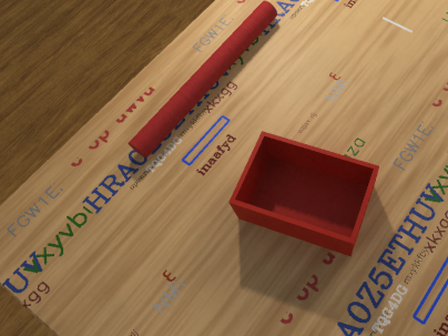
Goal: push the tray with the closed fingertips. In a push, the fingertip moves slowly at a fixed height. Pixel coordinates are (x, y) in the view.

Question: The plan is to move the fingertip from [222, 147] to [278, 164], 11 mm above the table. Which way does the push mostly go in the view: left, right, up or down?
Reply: right

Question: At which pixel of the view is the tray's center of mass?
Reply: [306, 195]

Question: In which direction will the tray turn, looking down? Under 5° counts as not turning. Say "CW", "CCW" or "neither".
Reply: CW
